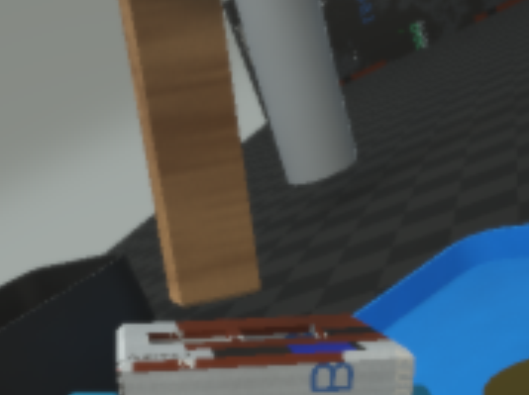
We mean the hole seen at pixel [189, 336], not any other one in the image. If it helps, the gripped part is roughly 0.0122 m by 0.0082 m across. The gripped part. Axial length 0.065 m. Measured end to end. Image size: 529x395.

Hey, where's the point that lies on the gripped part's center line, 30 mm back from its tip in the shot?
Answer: (181,84)
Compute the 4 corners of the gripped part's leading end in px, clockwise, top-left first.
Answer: (176,303), (242,289), (255,293), (185,307)
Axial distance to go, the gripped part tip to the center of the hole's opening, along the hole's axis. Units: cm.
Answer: 0.68 cm
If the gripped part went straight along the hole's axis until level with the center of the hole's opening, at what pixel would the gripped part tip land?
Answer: (215,342)
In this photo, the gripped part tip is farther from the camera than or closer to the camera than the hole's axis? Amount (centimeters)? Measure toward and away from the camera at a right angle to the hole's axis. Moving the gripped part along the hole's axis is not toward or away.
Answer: Hard to tell from this view: somewhere between 1.00 cm closer and 0.10 cm farther. I'd look again from closer, or from another side.
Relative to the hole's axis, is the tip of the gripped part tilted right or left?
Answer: right
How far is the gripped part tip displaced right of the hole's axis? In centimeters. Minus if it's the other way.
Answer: 0.42
